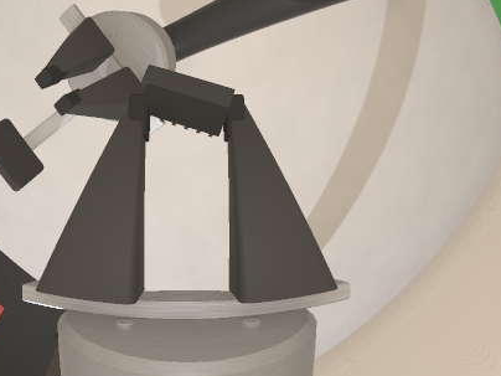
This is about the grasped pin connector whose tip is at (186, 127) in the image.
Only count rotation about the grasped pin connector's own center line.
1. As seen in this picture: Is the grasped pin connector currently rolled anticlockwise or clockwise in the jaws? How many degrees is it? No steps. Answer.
Clockwise, 18 deg

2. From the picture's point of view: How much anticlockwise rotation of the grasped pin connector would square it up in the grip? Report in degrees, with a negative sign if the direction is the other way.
+18
